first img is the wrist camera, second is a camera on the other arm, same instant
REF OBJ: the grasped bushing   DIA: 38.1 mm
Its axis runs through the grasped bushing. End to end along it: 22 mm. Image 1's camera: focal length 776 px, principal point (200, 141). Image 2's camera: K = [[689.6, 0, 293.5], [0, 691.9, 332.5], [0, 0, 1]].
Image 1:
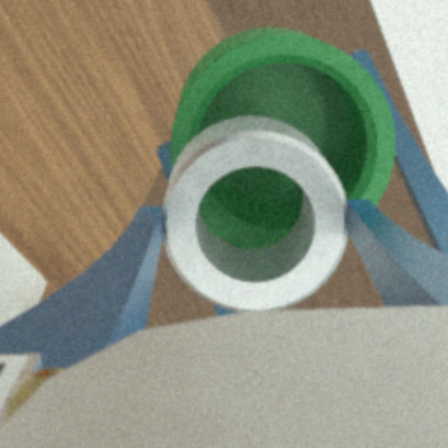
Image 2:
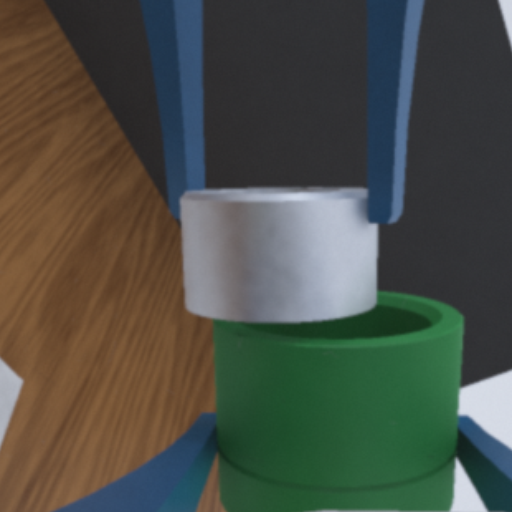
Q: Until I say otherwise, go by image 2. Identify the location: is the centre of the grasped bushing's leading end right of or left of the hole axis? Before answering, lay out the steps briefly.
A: Leading end at (280, 302), hole at (336, 312)
Gap along the axis ≈ 3.6 mm
Pushed straight in, it lands at (281, 319)
Its miss has a component of 55.5 px left
Scale that way ≈ 4.83 px/mm
Offset = 55.5 / 4.83 = 11.5 mm
Answer: Left
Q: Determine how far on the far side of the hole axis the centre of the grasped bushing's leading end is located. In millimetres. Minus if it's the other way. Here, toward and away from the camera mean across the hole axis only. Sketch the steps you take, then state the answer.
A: Image 2: leading end at (280, 302), hole at (336, 312)
Image 1: leading end at (250, 198), hole at (282, 149)
Let g be the gap along the axis, d the offset away from image 2's camera, and s the offset to the right in image 2
s ≈ -11.5 mm
In image 2 it looks 2.0 mm out along the axis: 0.98 g + 0.22 d + 0.01 s = 2.0
In image 1 it looks 6.8 mm out along the axis: 0.22 g - 0.98 d + 0.02 s = 6.8
Solving: g = 3.6 mm, d = -6.4 mm
Answer: -6.4
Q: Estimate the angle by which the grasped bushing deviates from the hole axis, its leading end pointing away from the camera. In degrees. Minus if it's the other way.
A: -1
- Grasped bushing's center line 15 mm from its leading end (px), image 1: (253, 216)
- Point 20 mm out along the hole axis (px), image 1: (292, 168)
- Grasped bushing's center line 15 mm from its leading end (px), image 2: (279, 226)
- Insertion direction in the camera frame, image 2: [0.01, 0.97, 0.25]
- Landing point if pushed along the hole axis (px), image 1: (249, 194)
